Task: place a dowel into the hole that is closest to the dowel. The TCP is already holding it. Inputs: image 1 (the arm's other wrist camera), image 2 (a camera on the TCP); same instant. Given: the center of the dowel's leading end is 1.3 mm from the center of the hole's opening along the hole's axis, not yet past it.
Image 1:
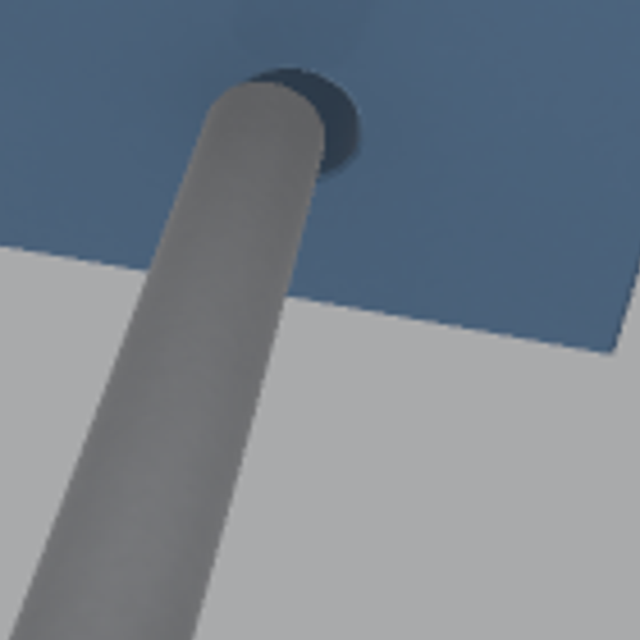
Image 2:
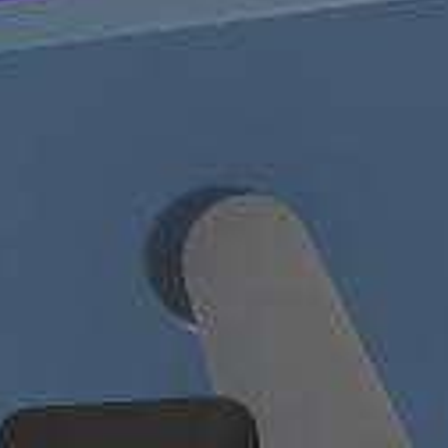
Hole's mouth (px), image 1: [294, 127]
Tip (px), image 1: [264, 134]
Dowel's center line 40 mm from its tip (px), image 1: [106, 626]
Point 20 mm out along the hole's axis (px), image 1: [239, 344]
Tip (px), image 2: [246, 258]
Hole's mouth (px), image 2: [217, 258]
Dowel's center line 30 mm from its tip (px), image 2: [299, 397]
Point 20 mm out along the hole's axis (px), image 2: [238, 322]
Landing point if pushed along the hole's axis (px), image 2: [245, 254]
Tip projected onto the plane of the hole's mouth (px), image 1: [267, 122]
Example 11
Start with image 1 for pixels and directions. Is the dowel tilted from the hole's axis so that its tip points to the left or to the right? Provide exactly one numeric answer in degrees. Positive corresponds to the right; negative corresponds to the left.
1
